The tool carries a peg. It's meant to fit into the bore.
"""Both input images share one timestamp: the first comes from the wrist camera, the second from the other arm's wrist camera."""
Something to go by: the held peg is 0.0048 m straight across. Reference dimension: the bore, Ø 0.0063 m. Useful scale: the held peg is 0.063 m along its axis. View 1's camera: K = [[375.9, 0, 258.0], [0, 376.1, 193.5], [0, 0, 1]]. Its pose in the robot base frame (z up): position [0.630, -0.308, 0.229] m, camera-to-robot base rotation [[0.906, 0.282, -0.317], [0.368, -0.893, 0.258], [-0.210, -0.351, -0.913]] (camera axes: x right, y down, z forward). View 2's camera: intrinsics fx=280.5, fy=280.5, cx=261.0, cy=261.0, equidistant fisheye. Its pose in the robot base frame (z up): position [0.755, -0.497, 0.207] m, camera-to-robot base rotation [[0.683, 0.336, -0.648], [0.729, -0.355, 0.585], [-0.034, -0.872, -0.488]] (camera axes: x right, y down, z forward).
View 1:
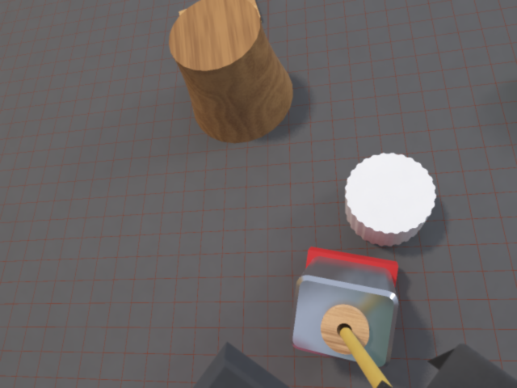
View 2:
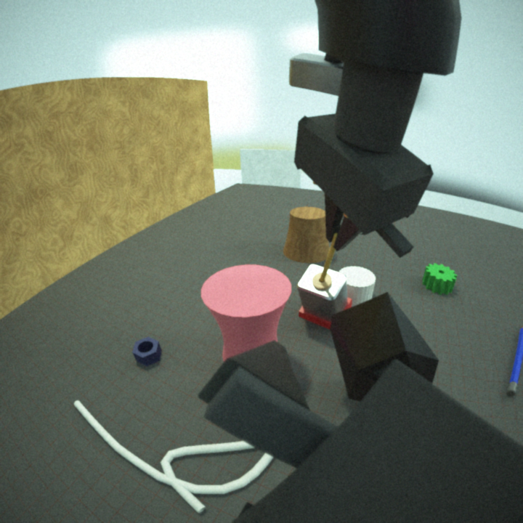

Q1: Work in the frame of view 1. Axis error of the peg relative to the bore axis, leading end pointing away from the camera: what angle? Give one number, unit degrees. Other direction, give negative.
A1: 4
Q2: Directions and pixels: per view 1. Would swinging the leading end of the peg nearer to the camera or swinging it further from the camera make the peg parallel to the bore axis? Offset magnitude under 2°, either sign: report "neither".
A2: Nearer
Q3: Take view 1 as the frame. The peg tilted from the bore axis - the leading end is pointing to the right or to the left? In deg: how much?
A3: 17° left
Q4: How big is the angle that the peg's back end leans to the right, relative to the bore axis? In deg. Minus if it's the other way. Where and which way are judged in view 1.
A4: 17
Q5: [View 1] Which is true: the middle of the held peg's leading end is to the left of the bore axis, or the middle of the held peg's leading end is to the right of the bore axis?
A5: Right
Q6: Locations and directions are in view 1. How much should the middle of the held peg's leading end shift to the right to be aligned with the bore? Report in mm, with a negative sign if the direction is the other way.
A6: -0.7
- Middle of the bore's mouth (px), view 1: (344, 330)
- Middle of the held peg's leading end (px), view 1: (345, 333)
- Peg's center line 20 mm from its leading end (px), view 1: (360, 354)
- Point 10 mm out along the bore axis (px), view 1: (343, 340)
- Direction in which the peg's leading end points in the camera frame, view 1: [-0.02, 0.00, 1.00]
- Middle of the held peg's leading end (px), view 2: (322, 279)
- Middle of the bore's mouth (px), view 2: (321, 279)
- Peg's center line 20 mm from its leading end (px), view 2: (326, 267)
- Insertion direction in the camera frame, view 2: [0.26, 0.65, 0.71]
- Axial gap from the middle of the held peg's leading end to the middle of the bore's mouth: 1.7 mm
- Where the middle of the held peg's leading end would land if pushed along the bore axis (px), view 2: (322, 280)
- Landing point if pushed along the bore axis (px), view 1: (346, 331)
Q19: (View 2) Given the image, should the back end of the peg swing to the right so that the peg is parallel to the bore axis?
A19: No
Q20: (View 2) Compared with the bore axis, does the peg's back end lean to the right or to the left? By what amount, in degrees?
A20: 16° right
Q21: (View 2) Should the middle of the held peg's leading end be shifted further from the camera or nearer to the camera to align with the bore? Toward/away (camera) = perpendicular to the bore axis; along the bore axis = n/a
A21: Further
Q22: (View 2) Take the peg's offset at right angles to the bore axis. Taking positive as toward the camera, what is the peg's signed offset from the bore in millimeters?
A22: +0.6 mm
